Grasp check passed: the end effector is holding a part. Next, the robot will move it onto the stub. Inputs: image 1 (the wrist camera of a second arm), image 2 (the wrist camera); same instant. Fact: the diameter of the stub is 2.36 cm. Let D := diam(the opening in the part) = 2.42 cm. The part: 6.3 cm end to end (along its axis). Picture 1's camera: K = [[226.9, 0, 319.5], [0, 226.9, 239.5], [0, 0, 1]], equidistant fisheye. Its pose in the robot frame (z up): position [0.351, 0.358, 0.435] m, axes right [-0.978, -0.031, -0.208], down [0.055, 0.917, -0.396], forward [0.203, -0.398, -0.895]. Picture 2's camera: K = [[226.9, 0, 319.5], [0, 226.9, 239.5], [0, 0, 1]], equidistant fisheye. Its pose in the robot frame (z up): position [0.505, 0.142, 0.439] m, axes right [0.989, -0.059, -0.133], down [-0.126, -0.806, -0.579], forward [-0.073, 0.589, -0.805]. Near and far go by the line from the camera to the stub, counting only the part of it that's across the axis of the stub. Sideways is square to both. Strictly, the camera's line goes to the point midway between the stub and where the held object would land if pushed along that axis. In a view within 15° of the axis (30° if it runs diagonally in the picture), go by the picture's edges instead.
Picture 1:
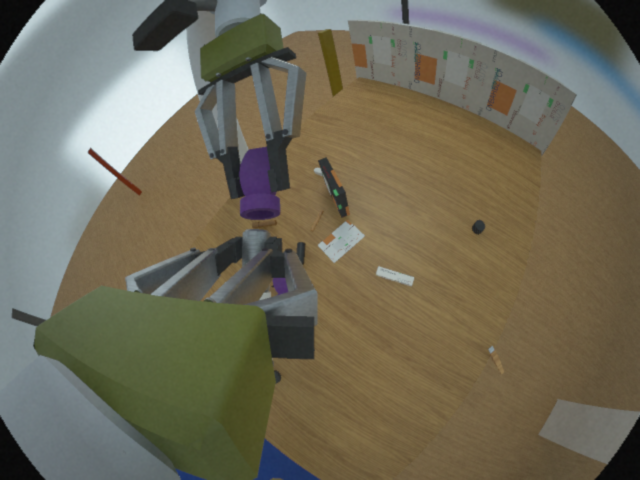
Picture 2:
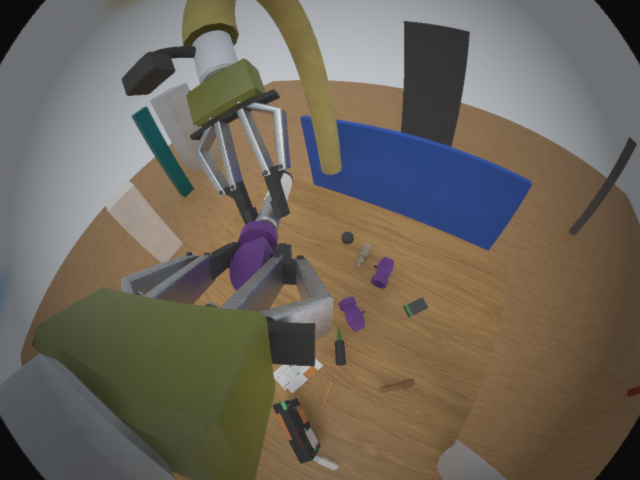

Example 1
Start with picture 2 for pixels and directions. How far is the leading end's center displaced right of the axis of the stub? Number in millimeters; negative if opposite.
-3
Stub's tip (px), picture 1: [256, 231]
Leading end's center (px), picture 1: [260, 214]
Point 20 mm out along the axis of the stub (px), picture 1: [257, 207]
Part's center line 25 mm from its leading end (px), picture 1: [259, 187]
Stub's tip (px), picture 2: [265, 228]
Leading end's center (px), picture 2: [259, 236]
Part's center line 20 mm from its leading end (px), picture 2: [256, 251]
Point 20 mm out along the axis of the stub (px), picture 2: [260, 241]
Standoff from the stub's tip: 14 mm
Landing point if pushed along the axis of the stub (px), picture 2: [262, 228]
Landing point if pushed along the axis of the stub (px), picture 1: [259, 230]
